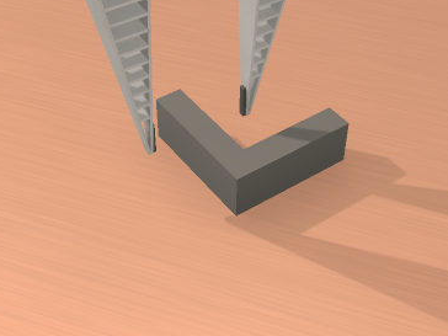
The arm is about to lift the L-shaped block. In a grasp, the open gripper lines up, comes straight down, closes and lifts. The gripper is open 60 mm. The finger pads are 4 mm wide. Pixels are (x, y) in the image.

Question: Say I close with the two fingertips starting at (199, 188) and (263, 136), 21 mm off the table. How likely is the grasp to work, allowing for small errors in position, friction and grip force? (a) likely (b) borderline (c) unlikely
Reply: a
